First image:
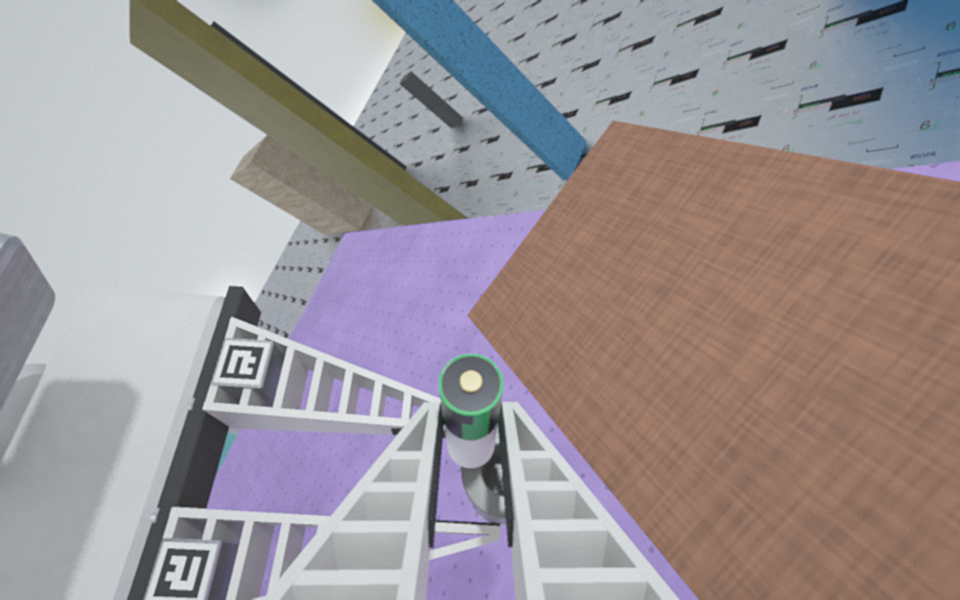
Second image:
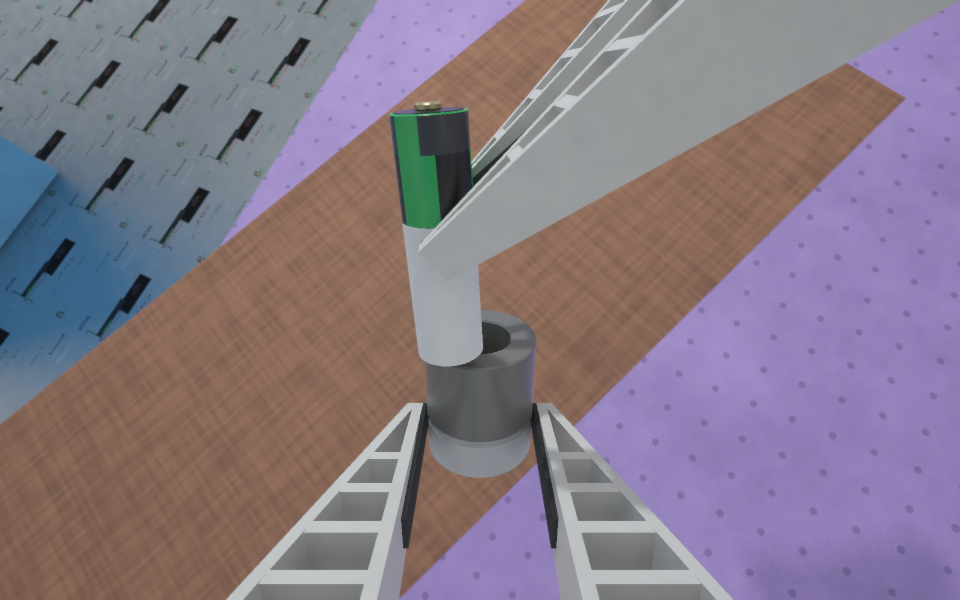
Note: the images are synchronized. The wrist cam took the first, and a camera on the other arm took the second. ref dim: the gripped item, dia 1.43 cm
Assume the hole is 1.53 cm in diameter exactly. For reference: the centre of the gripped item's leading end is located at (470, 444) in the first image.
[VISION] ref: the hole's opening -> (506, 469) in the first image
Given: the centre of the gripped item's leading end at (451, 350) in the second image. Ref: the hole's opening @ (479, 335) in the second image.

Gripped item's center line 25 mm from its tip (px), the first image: (470, 418)
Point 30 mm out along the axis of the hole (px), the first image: (508, 448)
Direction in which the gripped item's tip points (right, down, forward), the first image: [-0.02, 0.52, 0.86]
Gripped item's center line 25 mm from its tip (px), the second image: (441, 242)
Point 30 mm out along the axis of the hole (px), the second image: (479, 217)
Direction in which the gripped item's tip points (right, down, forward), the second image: [0.06, 0.91, 0.42]
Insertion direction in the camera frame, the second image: [0.00, 0.89, 0.46]
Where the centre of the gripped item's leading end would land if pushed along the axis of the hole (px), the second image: (451, 361)
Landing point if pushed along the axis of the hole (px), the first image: (471, 446)
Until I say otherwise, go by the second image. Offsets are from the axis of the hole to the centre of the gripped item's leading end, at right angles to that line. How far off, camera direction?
11 mm too close to the camera.
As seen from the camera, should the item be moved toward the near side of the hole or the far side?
far
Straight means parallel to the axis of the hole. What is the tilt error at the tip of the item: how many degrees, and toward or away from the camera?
3° toward the camera
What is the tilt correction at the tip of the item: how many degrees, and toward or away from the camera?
3° away from the camera
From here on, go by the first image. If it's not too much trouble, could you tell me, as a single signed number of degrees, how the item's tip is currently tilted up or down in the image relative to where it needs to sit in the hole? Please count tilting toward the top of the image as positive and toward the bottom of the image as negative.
-3°
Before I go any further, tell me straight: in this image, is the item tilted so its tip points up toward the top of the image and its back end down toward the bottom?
No
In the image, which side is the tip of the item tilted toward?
Left
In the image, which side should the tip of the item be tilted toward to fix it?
Right
